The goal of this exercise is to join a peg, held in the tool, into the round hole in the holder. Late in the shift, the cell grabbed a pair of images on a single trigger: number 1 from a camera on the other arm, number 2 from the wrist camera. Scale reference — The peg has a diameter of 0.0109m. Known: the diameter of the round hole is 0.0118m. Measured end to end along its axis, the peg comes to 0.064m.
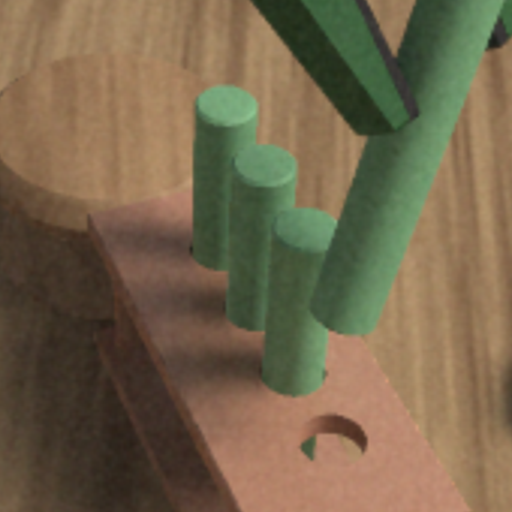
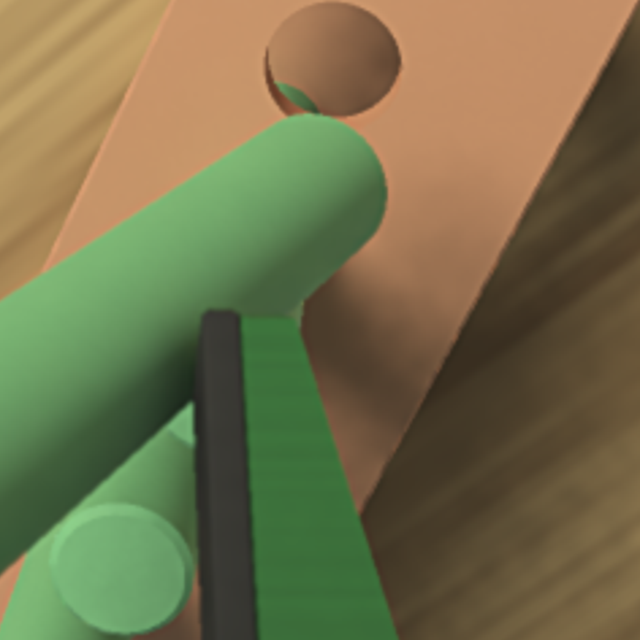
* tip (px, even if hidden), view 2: (317, 185)
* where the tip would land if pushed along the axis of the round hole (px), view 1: (326, 435)
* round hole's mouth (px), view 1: (332, 440)
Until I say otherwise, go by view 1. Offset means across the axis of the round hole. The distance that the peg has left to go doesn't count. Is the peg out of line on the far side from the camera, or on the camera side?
On the far side from the camera, 1.0 mm.
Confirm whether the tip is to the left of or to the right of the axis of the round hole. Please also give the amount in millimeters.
left, 1.1 mm
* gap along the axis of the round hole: 27.4 mm
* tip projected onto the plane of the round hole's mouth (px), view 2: (330, 84)
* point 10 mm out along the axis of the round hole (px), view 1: (337, 400)
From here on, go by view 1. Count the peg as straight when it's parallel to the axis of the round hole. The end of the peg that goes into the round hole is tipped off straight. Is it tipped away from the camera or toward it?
toward
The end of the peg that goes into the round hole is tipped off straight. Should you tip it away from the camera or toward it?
away
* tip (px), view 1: (341, 317)
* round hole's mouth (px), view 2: (332, 68)
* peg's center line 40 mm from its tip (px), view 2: (72, 373)
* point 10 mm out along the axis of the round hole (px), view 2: (328, 100)
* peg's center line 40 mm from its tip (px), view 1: (431, 75)
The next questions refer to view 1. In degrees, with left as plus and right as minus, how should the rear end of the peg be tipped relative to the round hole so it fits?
+11.5°
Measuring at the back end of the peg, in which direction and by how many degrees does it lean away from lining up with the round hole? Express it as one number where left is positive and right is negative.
-11.5°
